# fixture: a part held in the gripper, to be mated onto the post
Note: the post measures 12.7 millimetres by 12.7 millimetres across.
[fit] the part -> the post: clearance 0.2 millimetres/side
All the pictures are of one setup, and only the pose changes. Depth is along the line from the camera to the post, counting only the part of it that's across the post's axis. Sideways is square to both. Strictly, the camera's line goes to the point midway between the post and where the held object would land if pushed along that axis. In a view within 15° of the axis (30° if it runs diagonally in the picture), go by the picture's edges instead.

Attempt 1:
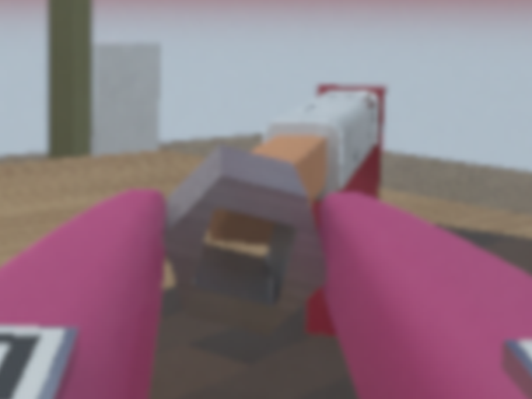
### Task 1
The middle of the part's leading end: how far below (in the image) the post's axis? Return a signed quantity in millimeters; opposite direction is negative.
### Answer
0.1

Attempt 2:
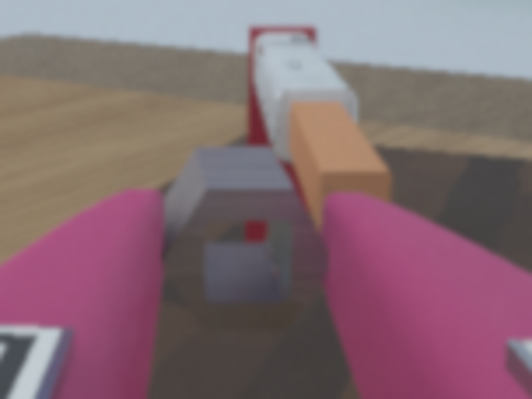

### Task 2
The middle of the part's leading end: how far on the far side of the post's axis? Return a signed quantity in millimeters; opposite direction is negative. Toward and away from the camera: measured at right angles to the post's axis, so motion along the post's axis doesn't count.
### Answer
-7.5

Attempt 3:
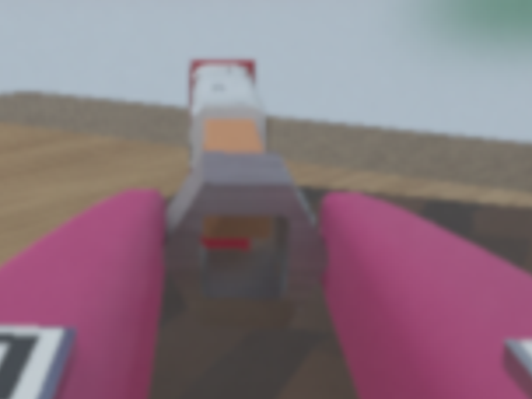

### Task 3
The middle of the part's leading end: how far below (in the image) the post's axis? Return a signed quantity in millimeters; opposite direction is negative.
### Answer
0.1

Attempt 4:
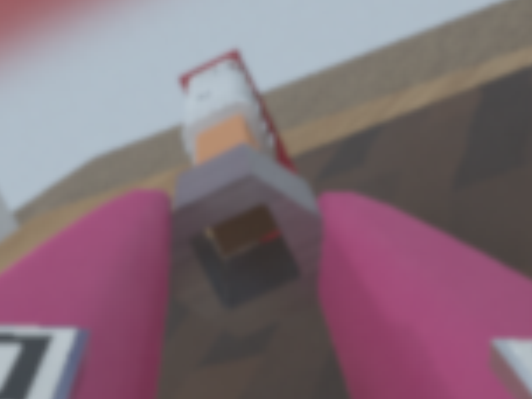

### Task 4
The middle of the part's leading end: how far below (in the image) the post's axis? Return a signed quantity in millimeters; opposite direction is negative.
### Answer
0.1

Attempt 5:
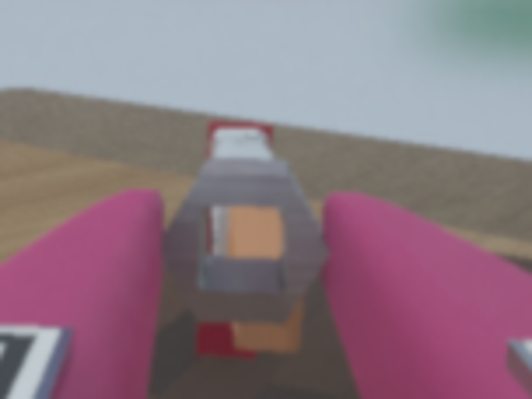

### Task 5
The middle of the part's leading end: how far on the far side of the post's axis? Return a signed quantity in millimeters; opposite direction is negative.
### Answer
-23.3

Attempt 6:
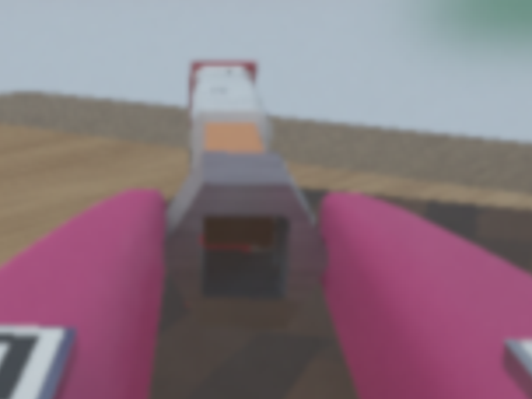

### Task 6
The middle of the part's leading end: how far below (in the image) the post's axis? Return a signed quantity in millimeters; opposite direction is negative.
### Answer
0.0

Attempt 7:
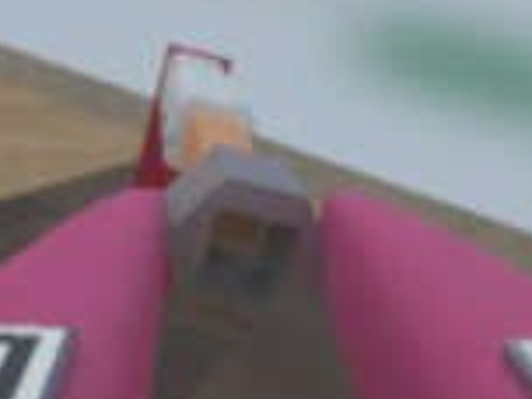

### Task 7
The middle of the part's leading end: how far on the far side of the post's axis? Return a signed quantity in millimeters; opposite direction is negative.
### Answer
0.0

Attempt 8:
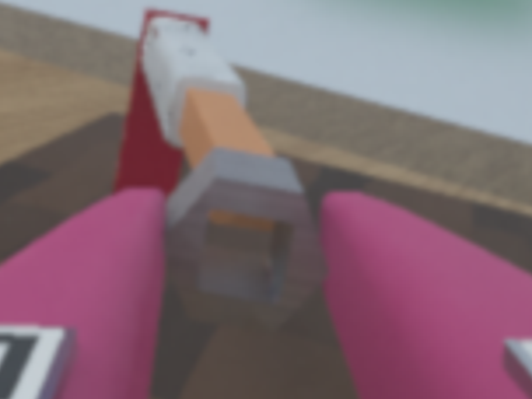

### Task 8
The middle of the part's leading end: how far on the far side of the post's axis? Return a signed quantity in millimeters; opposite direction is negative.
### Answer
-2.0
